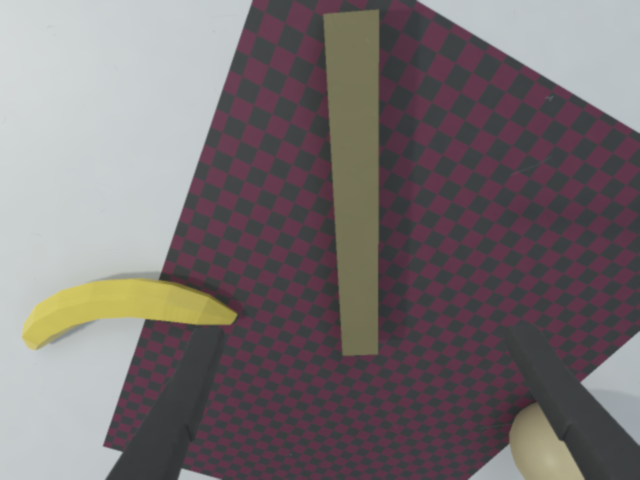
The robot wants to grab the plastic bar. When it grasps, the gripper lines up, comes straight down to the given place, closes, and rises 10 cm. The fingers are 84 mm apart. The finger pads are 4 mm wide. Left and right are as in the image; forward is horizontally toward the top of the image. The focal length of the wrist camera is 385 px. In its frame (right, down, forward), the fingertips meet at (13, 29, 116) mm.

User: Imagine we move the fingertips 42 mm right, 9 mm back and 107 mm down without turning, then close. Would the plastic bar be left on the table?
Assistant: Yes.

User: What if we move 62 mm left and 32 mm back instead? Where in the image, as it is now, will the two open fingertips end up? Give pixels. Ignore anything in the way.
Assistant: (55, 404) and (298, 403)

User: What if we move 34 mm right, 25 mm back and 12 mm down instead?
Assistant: (333, 365) and (570, 364)

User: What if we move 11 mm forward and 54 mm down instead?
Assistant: (252, 224) and (456, 221)

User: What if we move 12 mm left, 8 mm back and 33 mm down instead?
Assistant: (217, 291) and (434, 289)

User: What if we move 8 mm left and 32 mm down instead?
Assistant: (224, 276) and (448, 273)

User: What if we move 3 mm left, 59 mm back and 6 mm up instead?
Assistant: (230, 471) and (464, 472)

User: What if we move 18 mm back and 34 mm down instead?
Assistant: (249, 310) and (458, 309)

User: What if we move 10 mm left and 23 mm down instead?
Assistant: (213, 290) and (450, 288)
